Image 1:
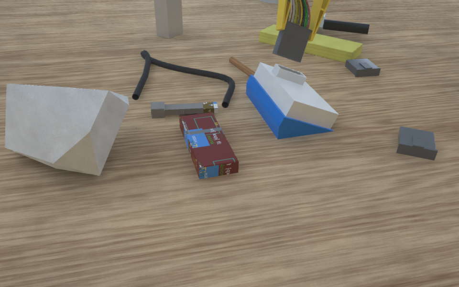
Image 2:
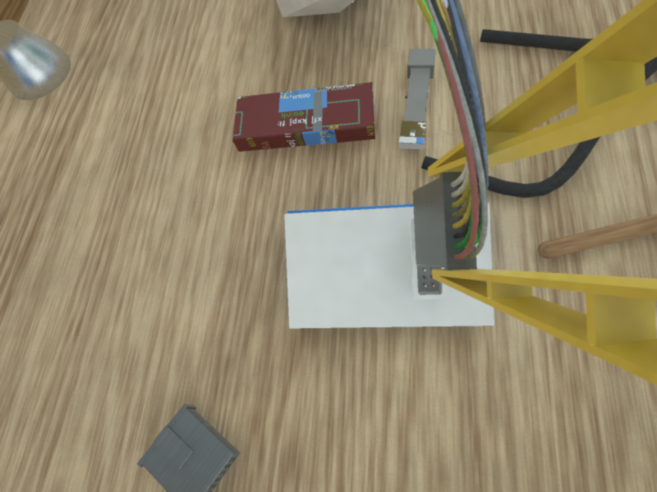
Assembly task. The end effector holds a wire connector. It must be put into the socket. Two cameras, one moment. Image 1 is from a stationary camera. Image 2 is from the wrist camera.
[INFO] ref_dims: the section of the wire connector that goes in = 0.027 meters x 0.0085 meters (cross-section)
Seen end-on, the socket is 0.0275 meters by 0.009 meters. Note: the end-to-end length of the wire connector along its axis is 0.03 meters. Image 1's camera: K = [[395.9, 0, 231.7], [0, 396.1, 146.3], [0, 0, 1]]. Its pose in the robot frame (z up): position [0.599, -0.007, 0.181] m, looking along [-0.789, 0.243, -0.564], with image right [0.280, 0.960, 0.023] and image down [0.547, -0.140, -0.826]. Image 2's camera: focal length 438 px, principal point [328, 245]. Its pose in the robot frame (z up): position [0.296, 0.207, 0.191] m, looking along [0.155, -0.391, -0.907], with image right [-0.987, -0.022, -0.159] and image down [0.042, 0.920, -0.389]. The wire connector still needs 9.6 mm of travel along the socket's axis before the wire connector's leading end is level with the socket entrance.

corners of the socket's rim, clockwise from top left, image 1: [277, 64], [300, 72], [304, 76], [280, 68]
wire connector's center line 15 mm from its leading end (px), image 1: [291, 41]
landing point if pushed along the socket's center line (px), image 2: [423, 228]
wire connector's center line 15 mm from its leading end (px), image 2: [440, 224]
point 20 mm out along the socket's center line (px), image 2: [432, 260]
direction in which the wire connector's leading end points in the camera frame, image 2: [-0.11, 0.02, 0.99]
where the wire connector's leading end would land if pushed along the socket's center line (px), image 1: [281, 67]
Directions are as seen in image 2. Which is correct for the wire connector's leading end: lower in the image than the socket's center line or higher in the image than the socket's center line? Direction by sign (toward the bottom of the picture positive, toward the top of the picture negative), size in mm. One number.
-11.5
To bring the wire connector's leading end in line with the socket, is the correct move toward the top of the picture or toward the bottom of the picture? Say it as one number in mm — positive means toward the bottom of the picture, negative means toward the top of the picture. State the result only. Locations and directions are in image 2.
11.5
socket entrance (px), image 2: [428, 258]
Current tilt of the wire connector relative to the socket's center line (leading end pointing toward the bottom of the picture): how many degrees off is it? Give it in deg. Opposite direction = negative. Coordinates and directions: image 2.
1.6
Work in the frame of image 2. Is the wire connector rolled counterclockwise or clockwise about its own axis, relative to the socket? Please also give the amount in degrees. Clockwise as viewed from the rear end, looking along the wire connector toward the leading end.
0.0°
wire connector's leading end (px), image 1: [286, 58]
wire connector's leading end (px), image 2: [425, 227]
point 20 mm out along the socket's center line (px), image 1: [301, 51]
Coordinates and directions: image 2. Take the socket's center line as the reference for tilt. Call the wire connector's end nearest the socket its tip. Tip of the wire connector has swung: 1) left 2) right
1
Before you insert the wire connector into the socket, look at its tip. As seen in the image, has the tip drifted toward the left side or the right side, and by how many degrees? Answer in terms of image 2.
The left side, 15.3 degrees
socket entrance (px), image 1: [291, 70]
